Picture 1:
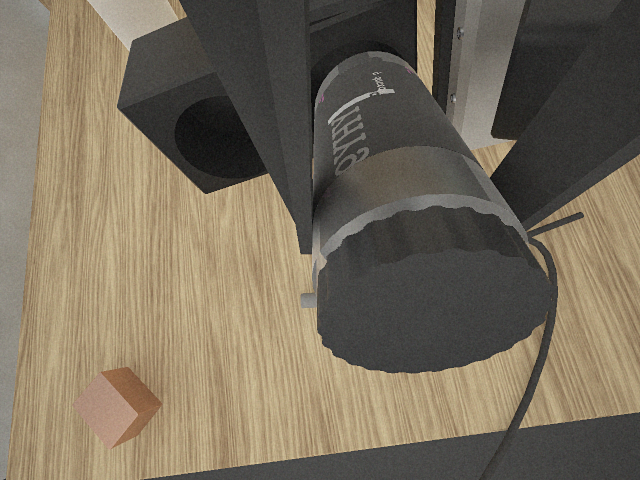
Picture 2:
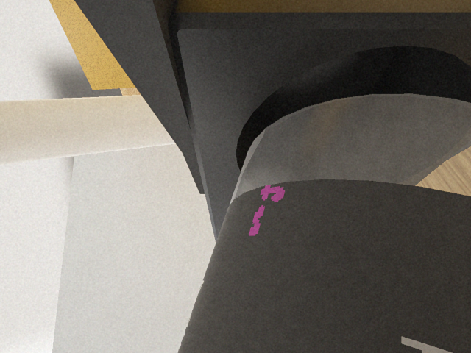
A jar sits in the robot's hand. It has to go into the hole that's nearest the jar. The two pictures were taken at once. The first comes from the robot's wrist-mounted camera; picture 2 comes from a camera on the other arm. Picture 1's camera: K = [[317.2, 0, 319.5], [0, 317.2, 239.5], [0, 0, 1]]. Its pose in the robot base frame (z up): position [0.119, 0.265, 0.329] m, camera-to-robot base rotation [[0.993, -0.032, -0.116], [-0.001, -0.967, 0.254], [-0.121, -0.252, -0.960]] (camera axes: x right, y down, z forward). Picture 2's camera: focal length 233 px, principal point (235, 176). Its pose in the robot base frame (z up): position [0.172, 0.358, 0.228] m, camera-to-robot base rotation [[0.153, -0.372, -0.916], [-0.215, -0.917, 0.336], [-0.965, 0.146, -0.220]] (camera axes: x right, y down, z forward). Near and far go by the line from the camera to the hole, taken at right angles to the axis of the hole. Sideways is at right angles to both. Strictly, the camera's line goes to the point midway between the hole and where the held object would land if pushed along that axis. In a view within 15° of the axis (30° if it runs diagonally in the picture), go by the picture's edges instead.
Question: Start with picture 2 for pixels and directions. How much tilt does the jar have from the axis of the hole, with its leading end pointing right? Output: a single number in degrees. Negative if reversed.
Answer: 17
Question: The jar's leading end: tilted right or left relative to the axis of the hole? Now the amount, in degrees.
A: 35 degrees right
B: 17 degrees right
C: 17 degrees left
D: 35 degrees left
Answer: B
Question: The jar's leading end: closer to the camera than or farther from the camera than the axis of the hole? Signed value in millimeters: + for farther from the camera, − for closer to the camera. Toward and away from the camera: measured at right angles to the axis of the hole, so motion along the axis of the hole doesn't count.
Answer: -3.8
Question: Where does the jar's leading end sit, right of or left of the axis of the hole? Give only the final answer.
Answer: right
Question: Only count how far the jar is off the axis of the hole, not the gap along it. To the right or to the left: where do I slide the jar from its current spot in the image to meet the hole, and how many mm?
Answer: To the left, 1.8 mm
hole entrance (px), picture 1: (354, 99)
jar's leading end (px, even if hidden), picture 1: (368, 110)
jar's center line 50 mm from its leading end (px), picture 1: (382, 162)
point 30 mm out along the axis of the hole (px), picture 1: (368, 138)
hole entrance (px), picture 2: (341, 153)
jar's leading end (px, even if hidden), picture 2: (359, 182)
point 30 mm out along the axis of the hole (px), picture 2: (377, 266)
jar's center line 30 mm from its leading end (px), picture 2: (350, 328)
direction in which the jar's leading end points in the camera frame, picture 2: [0.30, -0.84, 0.46]
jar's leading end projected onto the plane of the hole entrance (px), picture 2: (345, 143)
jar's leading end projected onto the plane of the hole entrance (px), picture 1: (362, 95)
